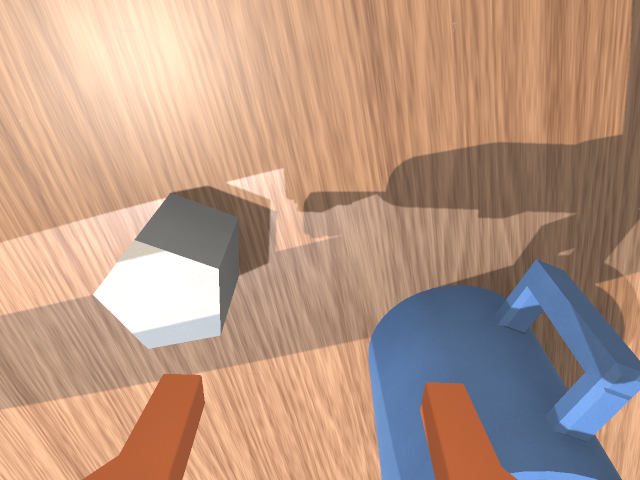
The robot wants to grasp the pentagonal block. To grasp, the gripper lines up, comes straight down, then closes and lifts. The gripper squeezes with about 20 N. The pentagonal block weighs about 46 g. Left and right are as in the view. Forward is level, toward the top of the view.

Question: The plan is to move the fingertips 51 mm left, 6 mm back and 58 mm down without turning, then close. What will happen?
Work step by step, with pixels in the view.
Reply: Open fingertips: (104, 282) and (254, 287)
Their height above the table: 25 mm
Way in: clear.
The fingers overlap it by 14 mm from their tips.
Width at the pads: 41 mm
Once gripped, the pads press on it about 20° from head-on.
Weight: about 46 g
Center of mass: (179, 269), 4 mm horizontally from the middle of where it's gripped
The pads can hold that.
Answer: It's held firmly, and lifts cleanly.

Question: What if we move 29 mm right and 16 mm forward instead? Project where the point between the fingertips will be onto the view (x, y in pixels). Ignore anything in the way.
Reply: (435, 345)

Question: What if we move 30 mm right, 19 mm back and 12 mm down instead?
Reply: (416, 411)
